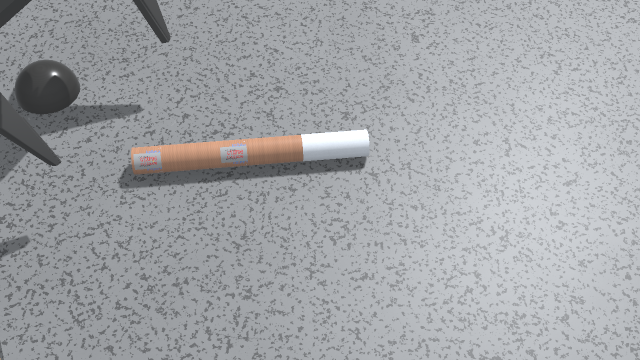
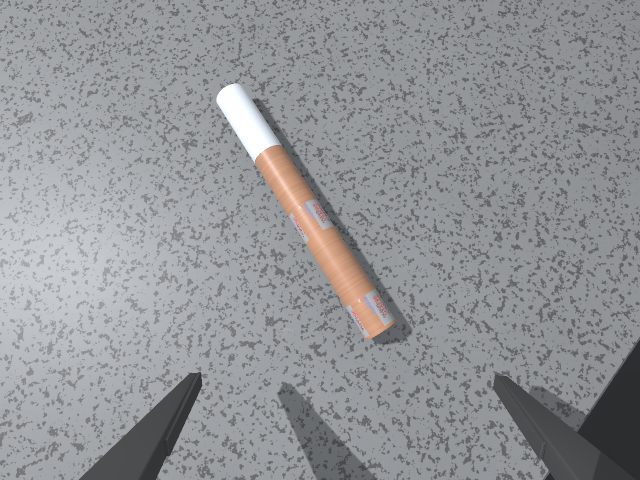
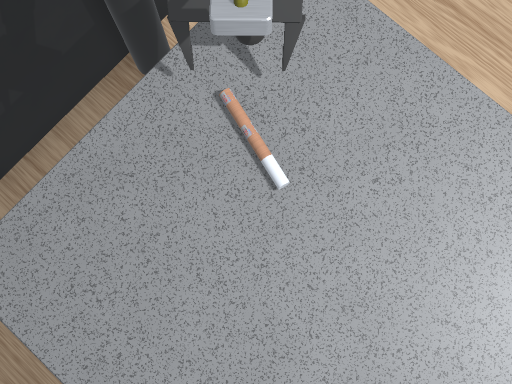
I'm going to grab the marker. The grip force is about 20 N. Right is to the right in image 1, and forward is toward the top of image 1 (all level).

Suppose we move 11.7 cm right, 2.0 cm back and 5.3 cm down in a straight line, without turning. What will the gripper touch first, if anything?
The table
